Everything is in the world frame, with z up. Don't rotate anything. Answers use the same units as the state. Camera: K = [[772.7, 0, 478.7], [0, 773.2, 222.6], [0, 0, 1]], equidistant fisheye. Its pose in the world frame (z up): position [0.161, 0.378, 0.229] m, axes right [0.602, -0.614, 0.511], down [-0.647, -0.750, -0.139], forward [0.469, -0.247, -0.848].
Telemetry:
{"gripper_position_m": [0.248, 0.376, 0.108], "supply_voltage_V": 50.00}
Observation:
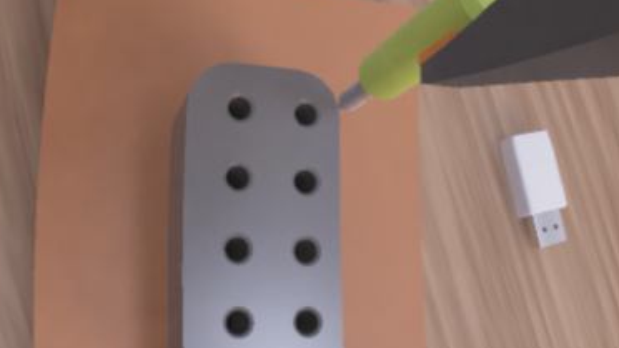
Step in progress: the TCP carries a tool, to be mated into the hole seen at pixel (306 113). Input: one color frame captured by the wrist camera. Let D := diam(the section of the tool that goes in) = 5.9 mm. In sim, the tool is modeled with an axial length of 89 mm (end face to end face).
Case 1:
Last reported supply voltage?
50.00 V

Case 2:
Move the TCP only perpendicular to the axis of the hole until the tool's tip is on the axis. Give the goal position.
[0.240, 0.380, 0.108]
